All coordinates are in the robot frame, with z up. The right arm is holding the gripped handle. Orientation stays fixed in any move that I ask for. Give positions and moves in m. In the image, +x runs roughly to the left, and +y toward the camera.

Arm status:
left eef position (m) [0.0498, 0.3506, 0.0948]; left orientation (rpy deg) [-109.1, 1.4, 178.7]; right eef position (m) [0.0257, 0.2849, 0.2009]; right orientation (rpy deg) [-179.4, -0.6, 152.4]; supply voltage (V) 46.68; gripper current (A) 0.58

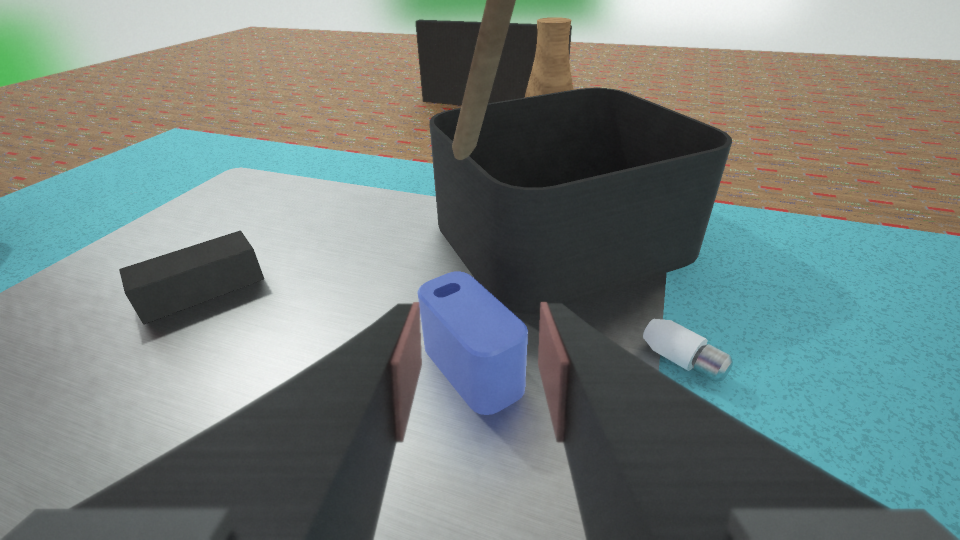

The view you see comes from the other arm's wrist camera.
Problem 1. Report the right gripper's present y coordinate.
0.2849
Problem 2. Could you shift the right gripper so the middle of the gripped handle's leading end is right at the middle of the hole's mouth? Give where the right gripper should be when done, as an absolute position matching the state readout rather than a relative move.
[0.0357, 0.2719, 0.1311]
